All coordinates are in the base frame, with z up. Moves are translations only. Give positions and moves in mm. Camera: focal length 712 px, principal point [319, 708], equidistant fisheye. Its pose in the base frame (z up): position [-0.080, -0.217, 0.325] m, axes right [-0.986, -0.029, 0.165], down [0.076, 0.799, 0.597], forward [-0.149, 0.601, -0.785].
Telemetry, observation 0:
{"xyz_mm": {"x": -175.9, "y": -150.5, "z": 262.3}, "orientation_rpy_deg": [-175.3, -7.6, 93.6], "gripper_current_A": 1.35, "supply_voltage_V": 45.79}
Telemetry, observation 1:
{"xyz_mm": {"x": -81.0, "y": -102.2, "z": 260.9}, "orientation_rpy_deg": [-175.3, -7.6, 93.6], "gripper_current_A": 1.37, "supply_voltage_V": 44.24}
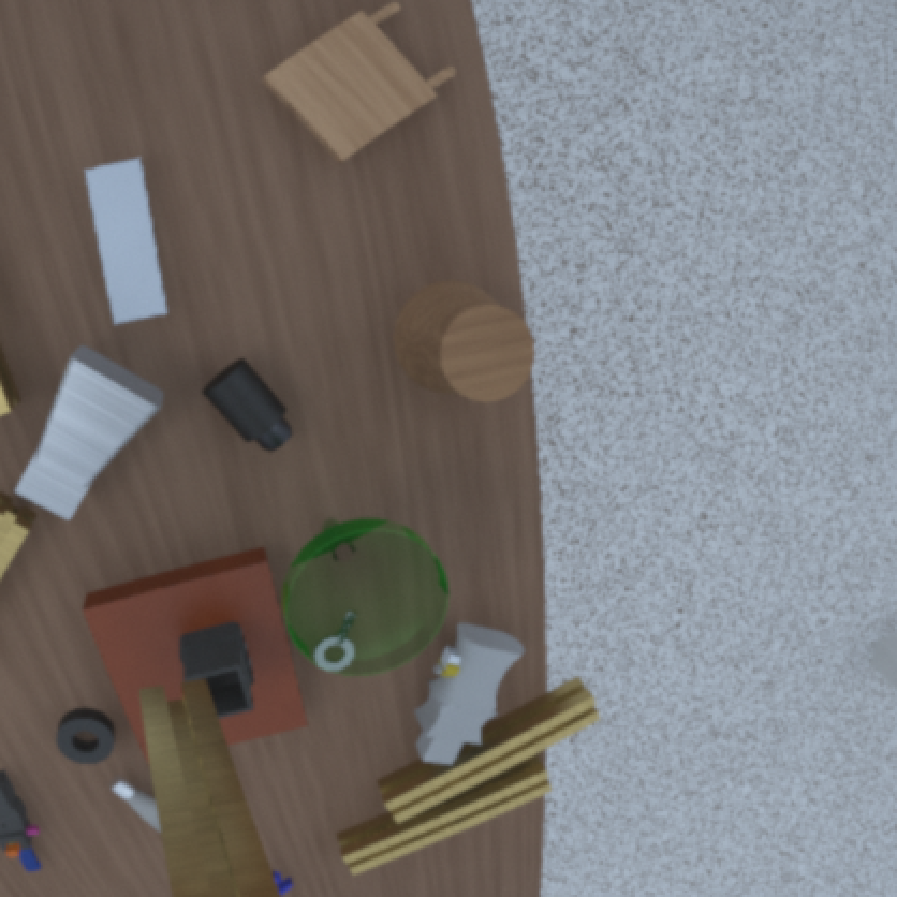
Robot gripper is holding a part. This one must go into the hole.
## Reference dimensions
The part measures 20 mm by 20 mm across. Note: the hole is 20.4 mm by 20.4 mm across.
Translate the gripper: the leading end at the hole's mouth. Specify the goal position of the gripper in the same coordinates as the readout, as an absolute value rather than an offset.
{"x": -95.5, "y": -56.1, "z": 189.3}

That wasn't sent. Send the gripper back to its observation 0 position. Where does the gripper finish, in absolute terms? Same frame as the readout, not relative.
{"x": -175.9, "y": -150.5, "z": 262.3}

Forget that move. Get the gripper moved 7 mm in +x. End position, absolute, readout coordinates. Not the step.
{"x": -74.0, "y": -102.2, "z": 260.9}
